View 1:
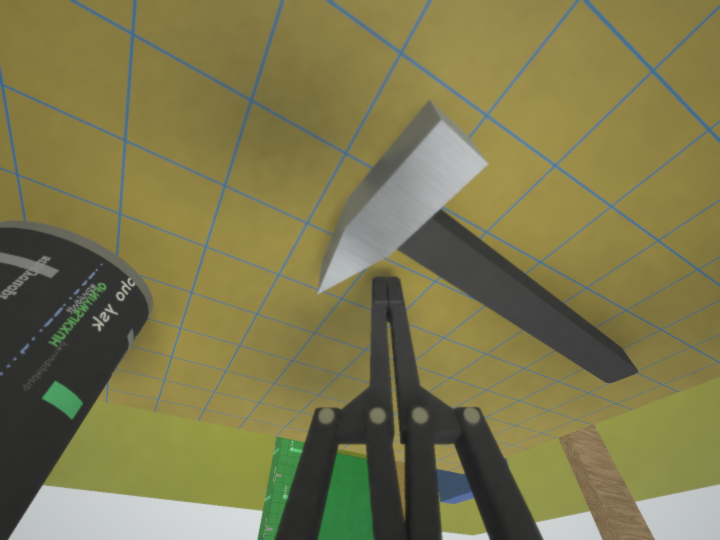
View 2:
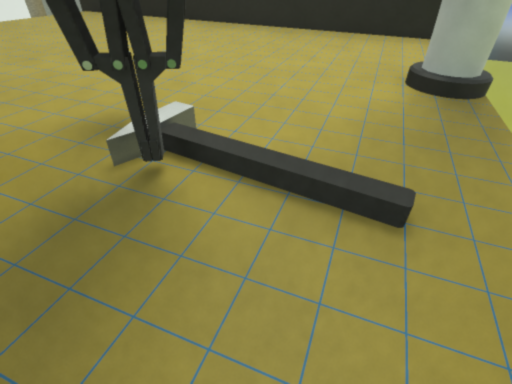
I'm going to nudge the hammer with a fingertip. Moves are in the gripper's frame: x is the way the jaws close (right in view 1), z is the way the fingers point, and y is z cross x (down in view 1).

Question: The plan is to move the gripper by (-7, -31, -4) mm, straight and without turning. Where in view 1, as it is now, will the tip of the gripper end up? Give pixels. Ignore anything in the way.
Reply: (370, 237)

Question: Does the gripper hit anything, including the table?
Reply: Yes
